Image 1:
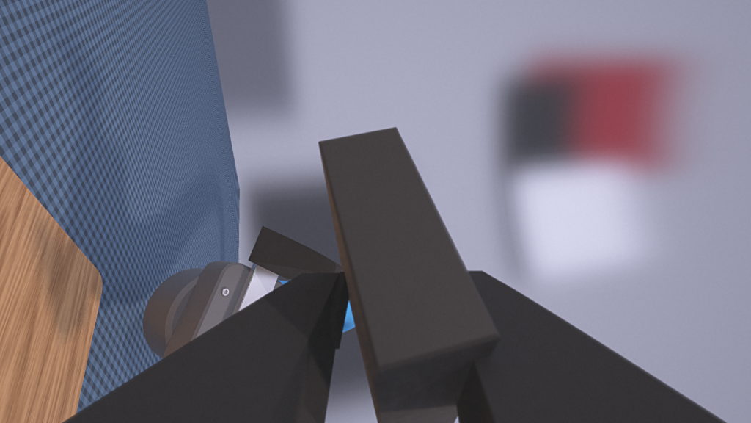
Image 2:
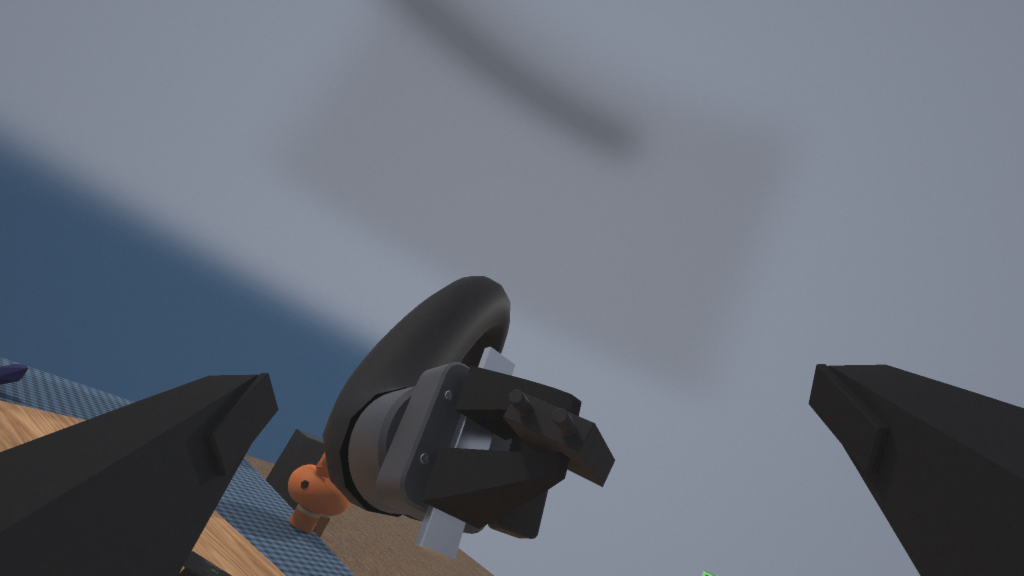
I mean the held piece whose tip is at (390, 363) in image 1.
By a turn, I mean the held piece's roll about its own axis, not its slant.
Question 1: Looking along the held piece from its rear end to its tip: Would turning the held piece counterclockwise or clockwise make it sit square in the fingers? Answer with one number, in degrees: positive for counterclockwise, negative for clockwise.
-16
